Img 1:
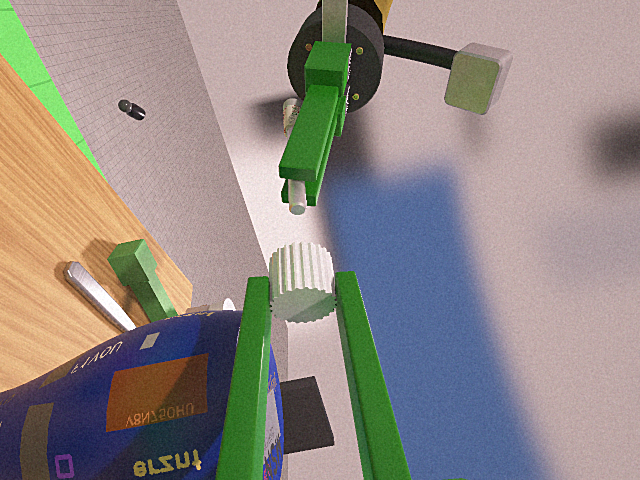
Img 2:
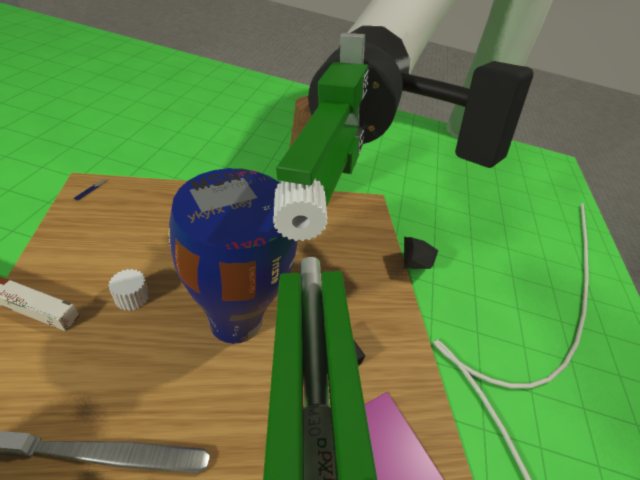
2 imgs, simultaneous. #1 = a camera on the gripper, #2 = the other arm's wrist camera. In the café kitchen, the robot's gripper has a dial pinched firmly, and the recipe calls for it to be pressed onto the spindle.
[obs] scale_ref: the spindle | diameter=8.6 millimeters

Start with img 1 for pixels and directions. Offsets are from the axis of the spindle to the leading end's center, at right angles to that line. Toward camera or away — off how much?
4.1 mm away from the camera.
